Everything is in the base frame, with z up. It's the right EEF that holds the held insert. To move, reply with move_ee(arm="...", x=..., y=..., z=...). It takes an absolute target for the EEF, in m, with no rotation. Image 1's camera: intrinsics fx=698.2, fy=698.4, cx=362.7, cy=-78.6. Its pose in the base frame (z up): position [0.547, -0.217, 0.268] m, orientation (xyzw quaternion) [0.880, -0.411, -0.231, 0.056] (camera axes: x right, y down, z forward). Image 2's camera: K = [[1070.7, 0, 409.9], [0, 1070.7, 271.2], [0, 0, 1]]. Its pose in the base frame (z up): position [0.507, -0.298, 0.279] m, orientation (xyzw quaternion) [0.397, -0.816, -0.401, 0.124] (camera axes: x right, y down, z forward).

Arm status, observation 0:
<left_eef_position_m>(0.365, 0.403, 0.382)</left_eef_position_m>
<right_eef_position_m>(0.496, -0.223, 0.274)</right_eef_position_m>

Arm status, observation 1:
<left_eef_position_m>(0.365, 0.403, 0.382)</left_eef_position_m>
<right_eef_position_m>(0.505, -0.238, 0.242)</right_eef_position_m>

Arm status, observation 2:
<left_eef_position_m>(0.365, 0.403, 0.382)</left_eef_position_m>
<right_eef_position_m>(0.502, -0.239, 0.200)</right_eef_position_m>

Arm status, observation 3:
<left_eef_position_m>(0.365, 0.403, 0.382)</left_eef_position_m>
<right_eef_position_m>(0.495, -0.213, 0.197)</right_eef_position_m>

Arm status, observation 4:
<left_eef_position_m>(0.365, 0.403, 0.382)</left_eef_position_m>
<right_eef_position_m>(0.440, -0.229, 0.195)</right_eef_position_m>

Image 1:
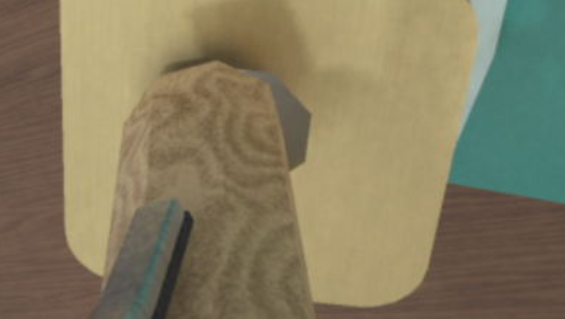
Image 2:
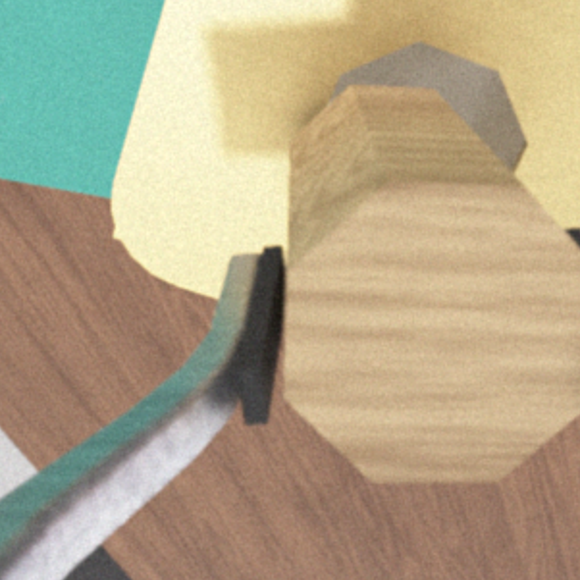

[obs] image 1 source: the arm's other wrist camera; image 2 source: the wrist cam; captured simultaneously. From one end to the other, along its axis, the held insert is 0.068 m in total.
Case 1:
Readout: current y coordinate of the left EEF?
0.403 m

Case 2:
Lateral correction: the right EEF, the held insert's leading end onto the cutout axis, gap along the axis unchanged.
move_ee(arm="right", x=0.440, y=-0.236, z=0.193)
